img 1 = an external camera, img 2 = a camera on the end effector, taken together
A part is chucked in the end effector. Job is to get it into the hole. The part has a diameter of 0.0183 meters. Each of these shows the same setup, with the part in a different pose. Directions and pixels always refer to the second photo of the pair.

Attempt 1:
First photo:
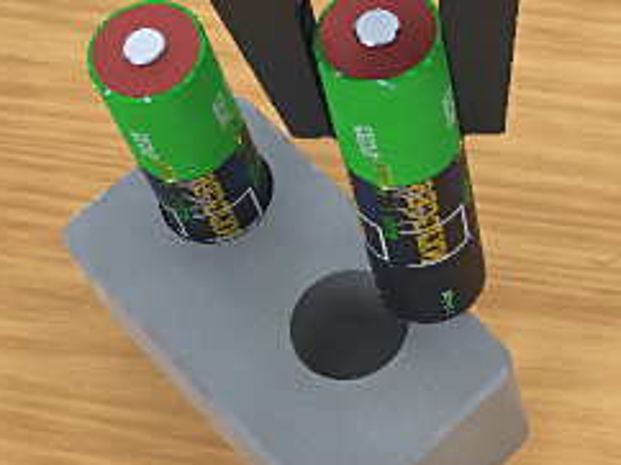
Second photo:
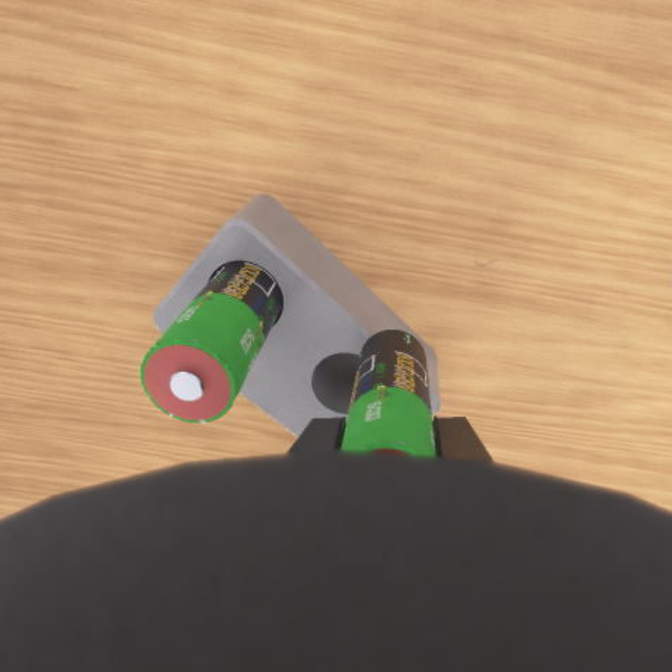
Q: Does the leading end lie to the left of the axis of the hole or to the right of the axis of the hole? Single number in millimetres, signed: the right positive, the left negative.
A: 11.8
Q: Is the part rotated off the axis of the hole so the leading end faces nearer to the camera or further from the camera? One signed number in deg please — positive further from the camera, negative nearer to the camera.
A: 6
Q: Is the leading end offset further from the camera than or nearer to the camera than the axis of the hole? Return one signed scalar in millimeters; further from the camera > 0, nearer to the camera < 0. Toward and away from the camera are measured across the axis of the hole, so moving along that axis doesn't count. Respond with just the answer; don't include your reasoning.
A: -9.8
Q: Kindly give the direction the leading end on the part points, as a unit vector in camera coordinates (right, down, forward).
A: [0.00, -0.46, 0.89]

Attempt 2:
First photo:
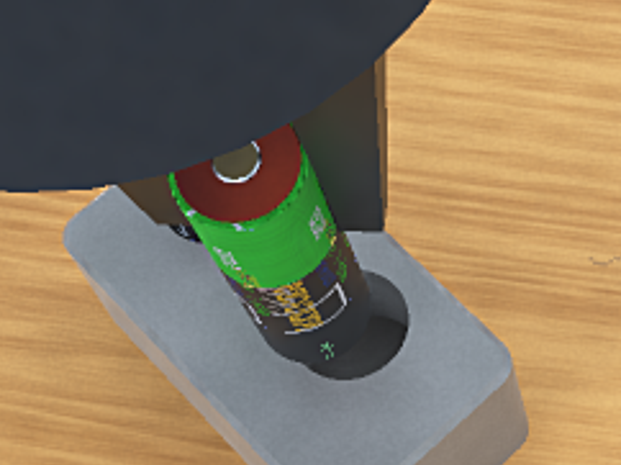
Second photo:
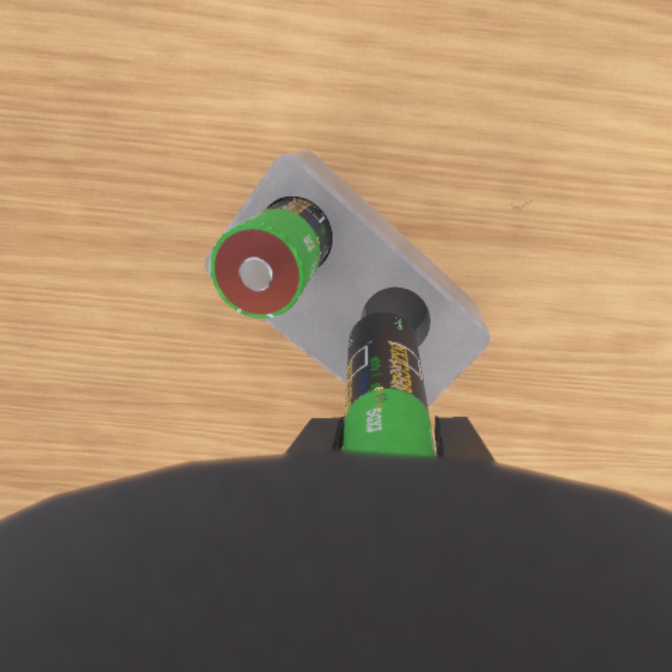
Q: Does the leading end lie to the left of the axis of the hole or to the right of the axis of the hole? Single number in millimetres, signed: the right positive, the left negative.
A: -3.1
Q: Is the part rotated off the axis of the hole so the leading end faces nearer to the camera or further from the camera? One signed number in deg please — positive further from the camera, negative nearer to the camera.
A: -7
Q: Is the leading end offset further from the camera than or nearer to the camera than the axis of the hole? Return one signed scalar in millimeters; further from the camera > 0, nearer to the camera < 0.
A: 2.8
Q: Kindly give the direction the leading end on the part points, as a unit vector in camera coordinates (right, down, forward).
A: [-0.06, -0.57, 0.82]

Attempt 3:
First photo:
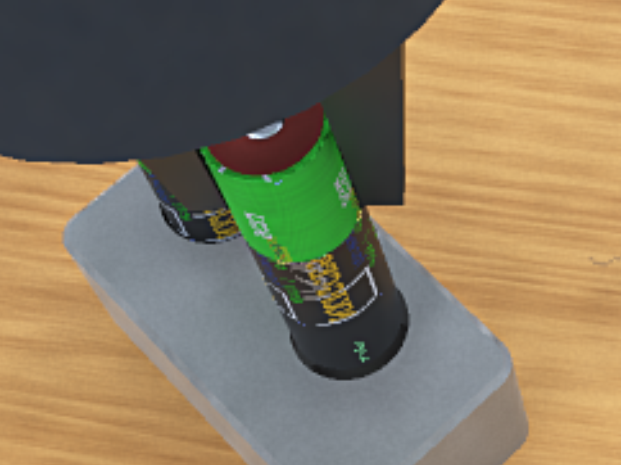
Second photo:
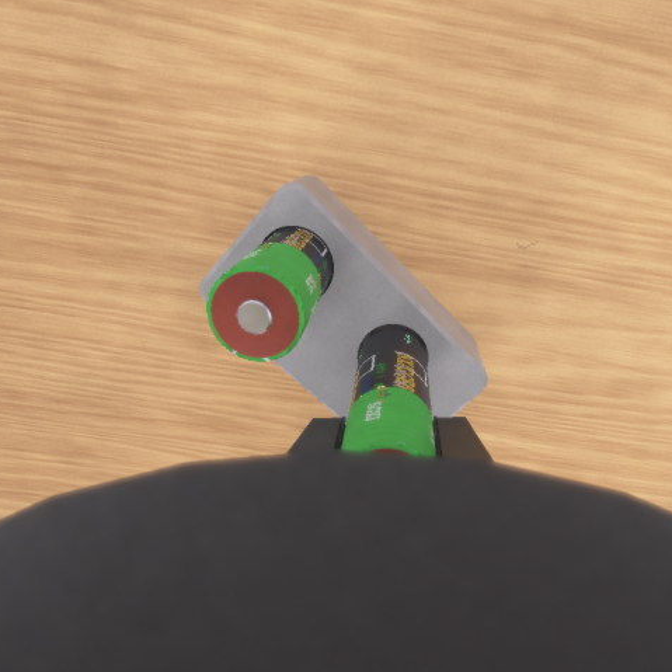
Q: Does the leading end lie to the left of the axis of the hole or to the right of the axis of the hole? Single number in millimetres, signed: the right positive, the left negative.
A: 0.0
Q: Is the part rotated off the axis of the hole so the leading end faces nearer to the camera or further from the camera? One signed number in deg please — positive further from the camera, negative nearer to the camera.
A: 0
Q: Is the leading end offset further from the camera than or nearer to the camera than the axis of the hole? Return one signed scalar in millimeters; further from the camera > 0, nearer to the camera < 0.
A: 0.0
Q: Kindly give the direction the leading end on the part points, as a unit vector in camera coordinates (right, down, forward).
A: [0.00, -0.46, 0.89]

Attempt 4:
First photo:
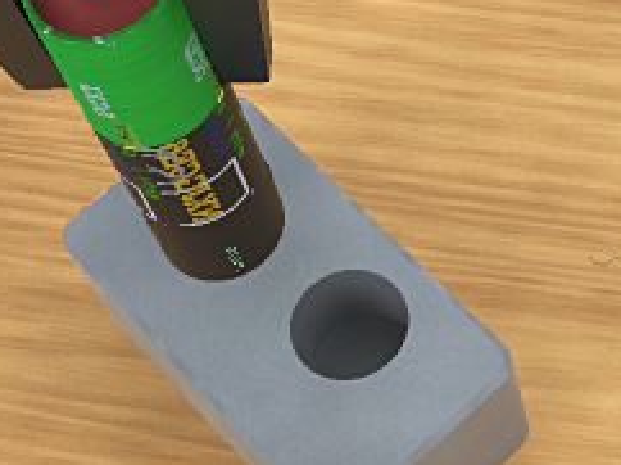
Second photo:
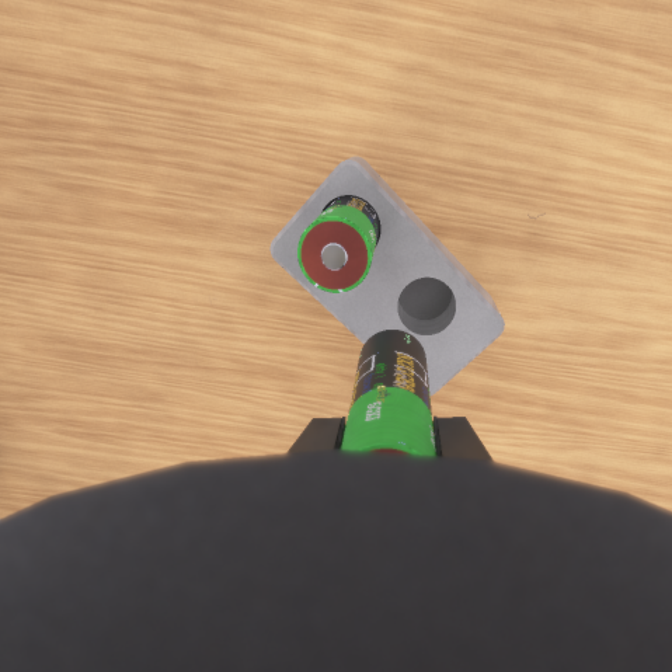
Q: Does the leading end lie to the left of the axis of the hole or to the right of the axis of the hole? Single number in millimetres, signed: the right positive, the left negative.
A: -10.9
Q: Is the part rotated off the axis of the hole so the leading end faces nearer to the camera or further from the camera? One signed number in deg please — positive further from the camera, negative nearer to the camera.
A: 0
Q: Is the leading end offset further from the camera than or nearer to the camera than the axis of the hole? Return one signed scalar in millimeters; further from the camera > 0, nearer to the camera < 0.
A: 2.9
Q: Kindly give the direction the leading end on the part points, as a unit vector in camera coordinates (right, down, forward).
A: [0.00, -0.46, 0.89]

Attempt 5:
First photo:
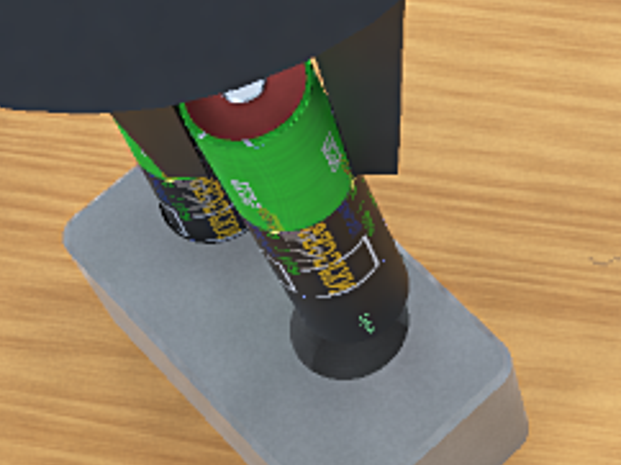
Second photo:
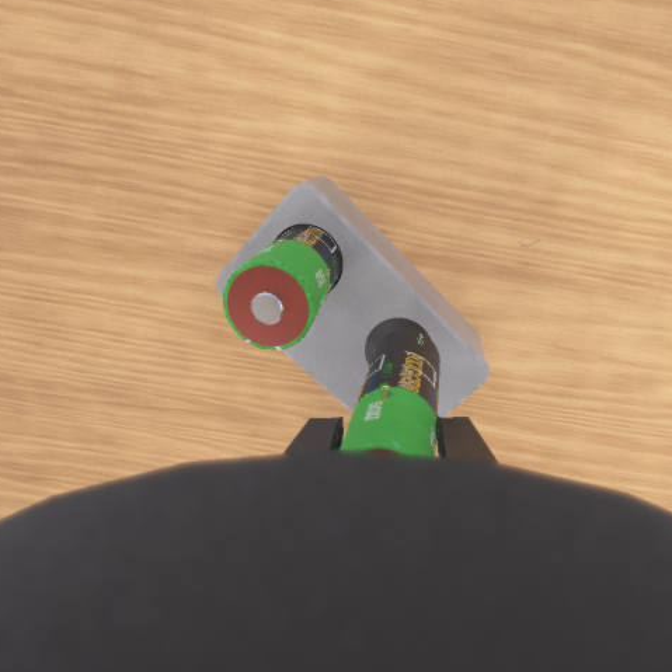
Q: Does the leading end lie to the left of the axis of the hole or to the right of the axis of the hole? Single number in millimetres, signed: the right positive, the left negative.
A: 2.4
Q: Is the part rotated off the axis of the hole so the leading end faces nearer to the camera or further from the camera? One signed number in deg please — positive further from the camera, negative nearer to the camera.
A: 0
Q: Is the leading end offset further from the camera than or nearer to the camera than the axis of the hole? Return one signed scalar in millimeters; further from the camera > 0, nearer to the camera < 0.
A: -1.0
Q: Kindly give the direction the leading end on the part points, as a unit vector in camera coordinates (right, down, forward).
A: [0.07, -0.46, 0.88]
